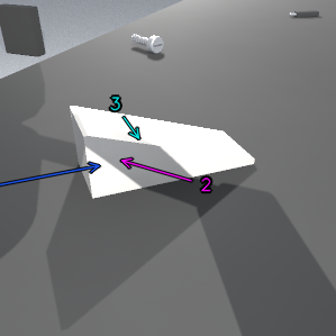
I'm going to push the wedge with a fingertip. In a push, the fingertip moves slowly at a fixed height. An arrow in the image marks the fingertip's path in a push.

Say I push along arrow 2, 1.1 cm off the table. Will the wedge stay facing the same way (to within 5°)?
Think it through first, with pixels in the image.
The push goes from (191, 180) to (122, 160).
In the image, it goes mostly left.
The center of mass is at (143, 148).
The push's line passes below the center of mass.
Pushing left, below the center of mass, turns it clockwise.
Answer: No
